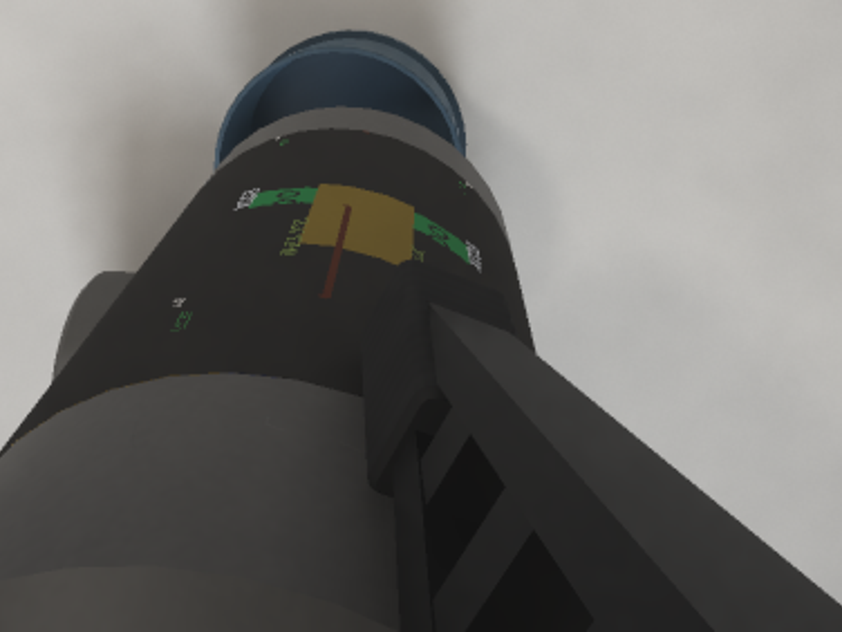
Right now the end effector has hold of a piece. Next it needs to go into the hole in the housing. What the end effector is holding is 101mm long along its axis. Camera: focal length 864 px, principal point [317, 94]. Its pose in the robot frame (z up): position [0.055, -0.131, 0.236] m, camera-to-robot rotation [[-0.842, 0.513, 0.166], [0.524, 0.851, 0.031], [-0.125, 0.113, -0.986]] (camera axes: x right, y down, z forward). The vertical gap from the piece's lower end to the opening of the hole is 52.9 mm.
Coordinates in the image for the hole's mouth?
[336, 171]
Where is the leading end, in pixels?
[347, 258]
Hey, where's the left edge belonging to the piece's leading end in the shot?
[204, 252]
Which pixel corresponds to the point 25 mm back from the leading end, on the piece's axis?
[332, 331]
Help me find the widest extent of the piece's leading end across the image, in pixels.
294
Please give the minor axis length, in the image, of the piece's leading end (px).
270
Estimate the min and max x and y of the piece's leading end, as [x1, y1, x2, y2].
[204, 117, 495, 389]
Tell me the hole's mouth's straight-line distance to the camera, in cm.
19.9 cm
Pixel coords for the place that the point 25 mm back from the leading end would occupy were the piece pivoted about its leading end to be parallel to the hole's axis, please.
[331, 311]
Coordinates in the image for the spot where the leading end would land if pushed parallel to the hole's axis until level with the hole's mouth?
[368, 188]
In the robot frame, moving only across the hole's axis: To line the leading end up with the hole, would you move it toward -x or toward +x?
+x
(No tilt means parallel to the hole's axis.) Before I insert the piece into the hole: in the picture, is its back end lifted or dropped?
Dropped
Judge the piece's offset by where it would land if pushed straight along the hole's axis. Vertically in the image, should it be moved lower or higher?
Higher
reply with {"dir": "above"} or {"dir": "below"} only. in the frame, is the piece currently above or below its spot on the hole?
{"dir": "below"}
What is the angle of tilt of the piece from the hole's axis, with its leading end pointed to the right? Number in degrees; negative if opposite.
0
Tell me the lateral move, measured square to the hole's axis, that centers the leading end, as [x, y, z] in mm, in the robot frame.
[4.4, -7.0, 0.0]
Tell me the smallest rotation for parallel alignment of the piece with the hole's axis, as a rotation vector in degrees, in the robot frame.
[6, -3, 0]
